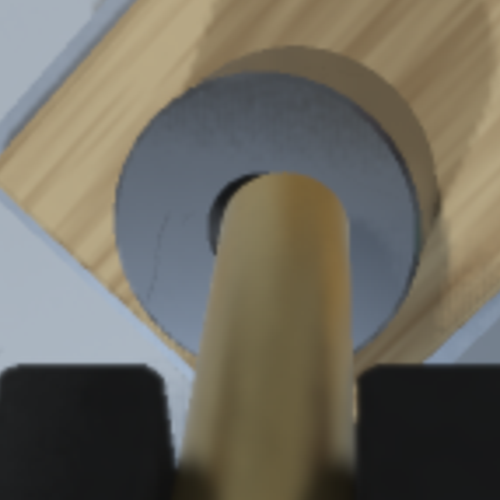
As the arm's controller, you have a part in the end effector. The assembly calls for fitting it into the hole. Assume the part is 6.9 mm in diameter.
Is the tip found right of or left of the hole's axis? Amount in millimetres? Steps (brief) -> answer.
Tip at [285, 230], hole at [264, 230]
Gap along the axis ≈ 13.4 mm
Pushed straight in, it lands at [320, 180]
Its miss has a component of 56.1 px right
Scale that way ≈ 15.98 px/mm
Offset = 56.1 / 15.98 = 3.5 mm
Final answer: Right, 3.5 mm
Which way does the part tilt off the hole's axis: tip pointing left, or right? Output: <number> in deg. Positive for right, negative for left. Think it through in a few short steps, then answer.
Tip at [285, 230]
20 mm back along its center line: [272, 393]
If it were straight, that would be at [210, 338]
The difference has a component of 60.3 px right
At about 23.19 px/mm, that's 60.3 / 23.19 = 2.6 mm
Its back end leans asin(2.6 / 20) = 7° that way, so its tip points left
Final answer: -7
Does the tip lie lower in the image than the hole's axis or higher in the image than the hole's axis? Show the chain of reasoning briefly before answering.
Tip at [285, 230], hole at [264, 230]
Gap along the axis ≈ 13.4 mm
Pushed straight in, it lands at [320, 180]
Its miss has a component of 51.6 px up in the image
Scale that way ≈ 15.87 px/mm
Offset = 51.6 / 15.87 = 3.3 mm
Final answer: Higher
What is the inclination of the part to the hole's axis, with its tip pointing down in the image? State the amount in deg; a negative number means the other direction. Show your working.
Tip at [285, 230]
20 mm back along its center line: [272, 393]
If it were straight, that would be at [210, 338]
The difference has a component of 54.6 px down in the image
At about 22.39 px/mm, that's 54.6 / 22.39 = 2.4 mm
Its back end leans asin(2.4 / 20) = 7° that way, so its tip points up in the image
Final answer: -7
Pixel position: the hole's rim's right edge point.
[322, 232]
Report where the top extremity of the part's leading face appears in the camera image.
[284, 178]
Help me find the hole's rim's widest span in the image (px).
118 px
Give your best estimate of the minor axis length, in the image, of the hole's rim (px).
112 px
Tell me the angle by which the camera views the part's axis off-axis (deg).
20°
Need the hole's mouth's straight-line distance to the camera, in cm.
10.3 cm
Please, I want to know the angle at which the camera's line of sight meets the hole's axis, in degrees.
17°
